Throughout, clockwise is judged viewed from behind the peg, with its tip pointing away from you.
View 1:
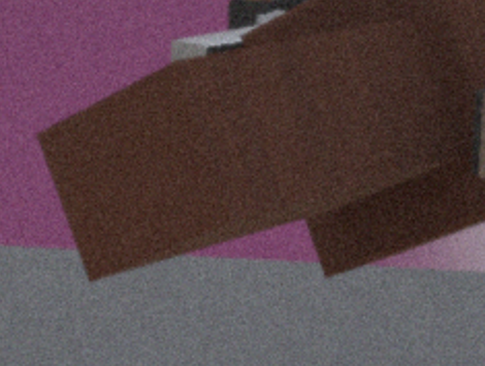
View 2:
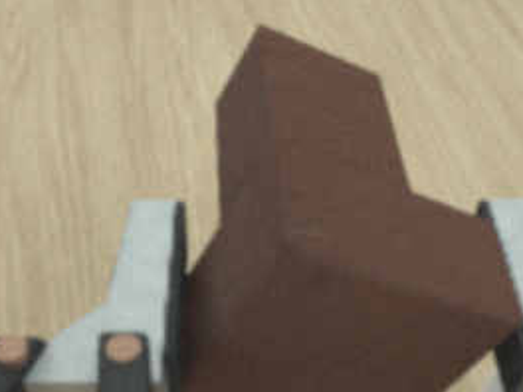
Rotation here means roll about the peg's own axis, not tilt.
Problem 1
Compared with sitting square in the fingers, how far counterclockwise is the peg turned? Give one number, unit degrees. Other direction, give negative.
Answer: -27

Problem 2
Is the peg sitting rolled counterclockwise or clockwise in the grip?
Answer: clockwise
